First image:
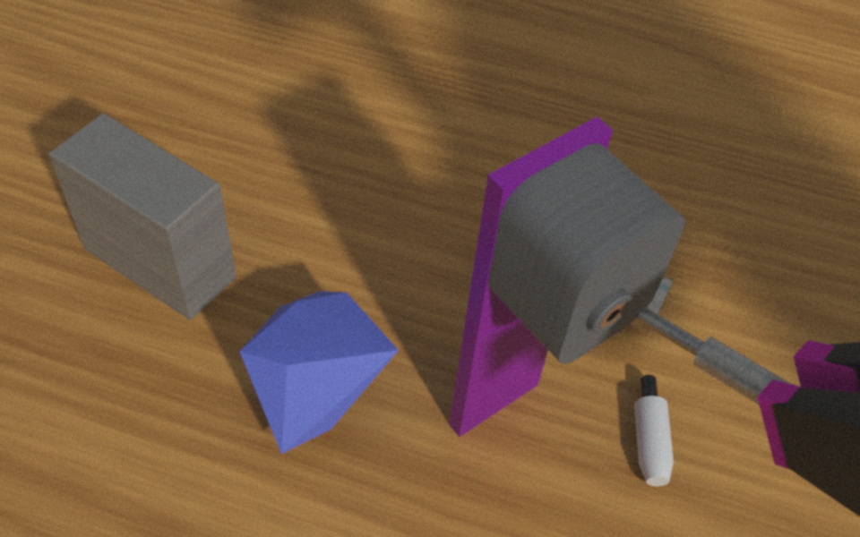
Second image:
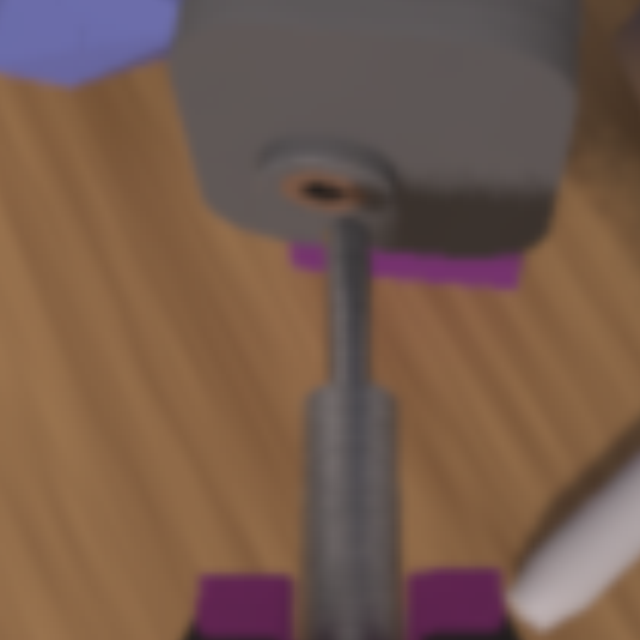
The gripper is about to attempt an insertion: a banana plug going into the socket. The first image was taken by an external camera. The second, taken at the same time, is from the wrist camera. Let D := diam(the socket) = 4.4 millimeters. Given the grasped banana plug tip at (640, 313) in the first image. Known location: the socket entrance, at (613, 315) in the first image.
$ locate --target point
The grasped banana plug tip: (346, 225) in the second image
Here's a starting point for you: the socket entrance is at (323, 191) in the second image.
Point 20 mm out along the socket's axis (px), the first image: (669, 371)
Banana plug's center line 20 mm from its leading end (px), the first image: (710, 355)
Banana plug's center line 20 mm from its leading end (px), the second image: (349, 425)
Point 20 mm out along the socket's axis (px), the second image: (291, 392)
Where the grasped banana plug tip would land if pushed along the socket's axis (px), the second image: (354, 173)
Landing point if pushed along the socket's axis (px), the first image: (625, 298)
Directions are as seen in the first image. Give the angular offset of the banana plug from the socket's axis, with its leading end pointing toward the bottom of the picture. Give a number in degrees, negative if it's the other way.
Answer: 13
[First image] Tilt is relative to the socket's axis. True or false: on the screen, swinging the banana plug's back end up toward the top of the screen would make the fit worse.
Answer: True
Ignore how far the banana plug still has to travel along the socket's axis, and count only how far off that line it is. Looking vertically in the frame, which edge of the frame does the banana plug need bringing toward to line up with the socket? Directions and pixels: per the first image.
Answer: The bottom edge
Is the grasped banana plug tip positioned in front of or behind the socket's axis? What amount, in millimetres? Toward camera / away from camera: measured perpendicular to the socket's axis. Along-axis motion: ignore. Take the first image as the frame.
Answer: 2.3 mm in front
